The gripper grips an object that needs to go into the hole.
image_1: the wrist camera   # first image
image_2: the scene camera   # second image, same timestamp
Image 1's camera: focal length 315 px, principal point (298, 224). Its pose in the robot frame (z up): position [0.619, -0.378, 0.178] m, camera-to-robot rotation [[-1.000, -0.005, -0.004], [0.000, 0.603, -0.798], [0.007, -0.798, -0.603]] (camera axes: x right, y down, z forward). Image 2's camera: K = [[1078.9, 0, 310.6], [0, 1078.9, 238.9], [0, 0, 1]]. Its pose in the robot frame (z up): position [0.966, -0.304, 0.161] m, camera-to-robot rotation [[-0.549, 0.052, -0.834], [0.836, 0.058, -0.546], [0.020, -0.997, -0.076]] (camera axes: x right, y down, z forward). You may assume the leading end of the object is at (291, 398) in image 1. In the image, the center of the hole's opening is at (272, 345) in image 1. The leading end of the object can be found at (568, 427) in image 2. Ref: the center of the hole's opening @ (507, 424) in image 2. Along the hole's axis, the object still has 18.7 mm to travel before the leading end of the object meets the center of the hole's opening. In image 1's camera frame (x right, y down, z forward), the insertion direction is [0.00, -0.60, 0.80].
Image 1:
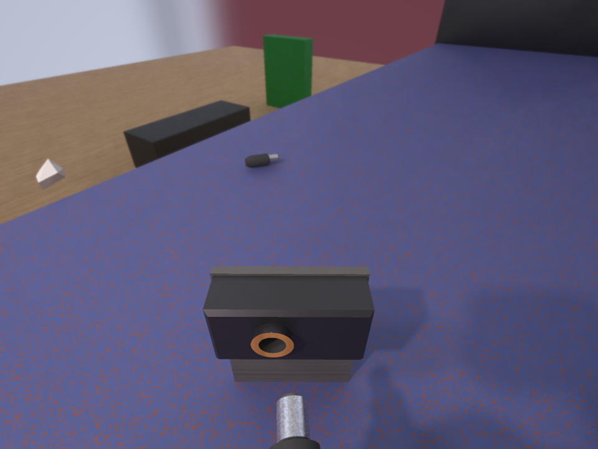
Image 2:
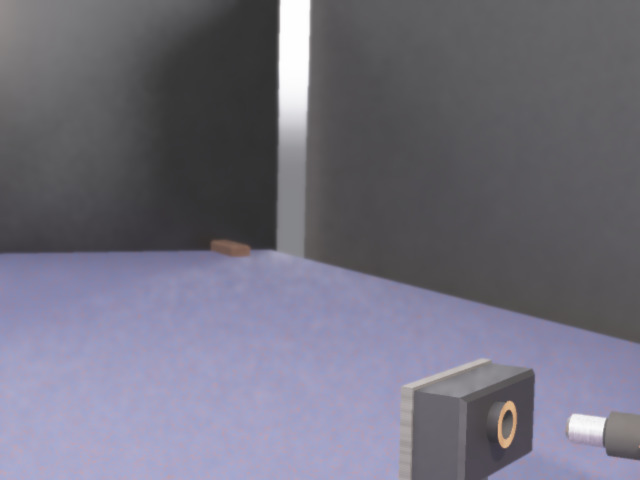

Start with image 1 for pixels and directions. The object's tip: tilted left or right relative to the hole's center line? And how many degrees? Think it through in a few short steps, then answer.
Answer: Tip at (291, 398)
10 mm back along its center line: (293, 433)
If it were straight, that would be at (291, 433)
The difference has a component of 2.6 px right
At about 3.39 px/mm, that's 2.6 / 3.39 = 0.8 mm
Its rear end leans asin(0.8 / 10) = 5° that way, so its tip points left
So: 5 degrees left
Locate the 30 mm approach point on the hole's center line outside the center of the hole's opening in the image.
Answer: (265, 438)
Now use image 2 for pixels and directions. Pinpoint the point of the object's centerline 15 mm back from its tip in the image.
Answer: (613, 433)
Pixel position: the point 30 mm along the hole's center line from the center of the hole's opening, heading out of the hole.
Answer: (594, 438)
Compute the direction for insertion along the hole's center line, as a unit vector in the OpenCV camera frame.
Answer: [-0.84, -0.06, 0.55]
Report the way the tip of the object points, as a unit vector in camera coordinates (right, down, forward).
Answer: [-0.88, -0.05, 0.48]
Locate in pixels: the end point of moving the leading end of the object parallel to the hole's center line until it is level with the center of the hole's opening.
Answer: (515, 419)
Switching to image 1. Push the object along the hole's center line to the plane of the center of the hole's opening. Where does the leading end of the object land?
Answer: (292, 345)
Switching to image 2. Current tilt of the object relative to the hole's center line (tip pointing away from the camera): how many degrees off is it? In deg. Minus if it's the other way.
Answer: -4
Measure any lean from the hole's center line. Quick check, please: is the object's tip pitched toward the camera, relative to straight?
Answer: Yes
